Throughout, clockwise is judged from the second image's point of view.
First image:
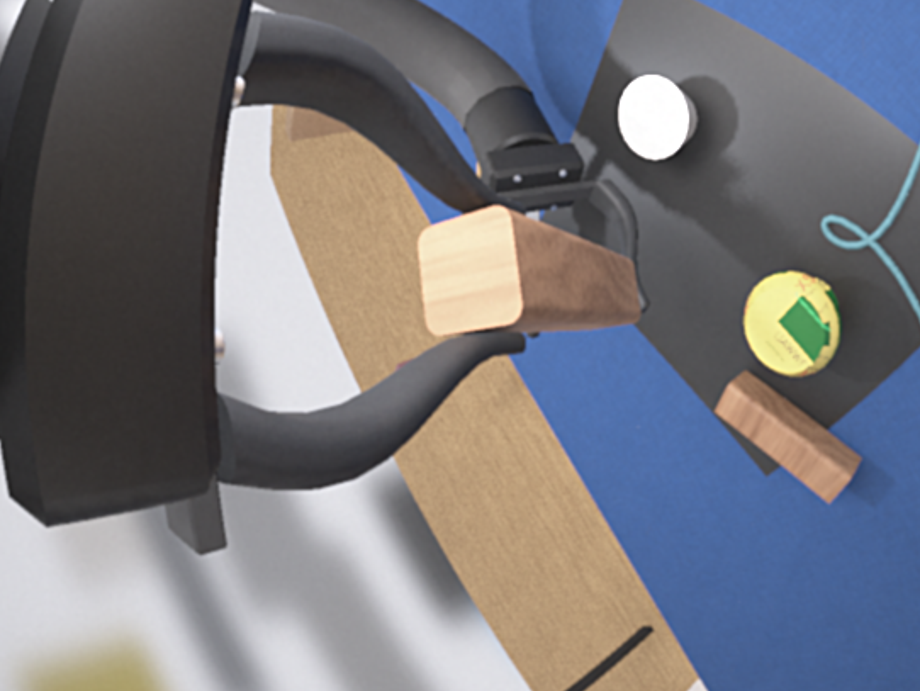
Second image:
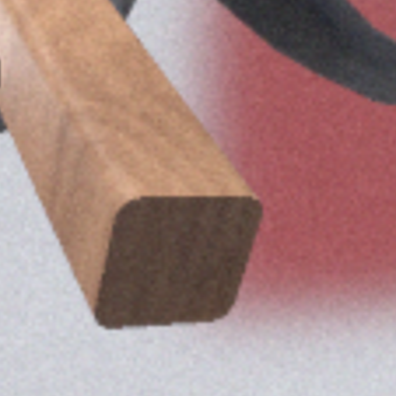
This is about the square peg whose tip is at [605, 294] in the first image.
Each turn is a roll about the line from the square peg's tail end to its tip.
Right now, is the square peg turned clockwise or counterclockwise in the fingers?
clockwise

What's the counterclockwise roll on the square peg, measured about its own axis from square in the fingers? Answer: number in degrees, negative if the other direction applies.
-8

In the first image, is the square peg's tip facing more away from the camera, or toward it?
away
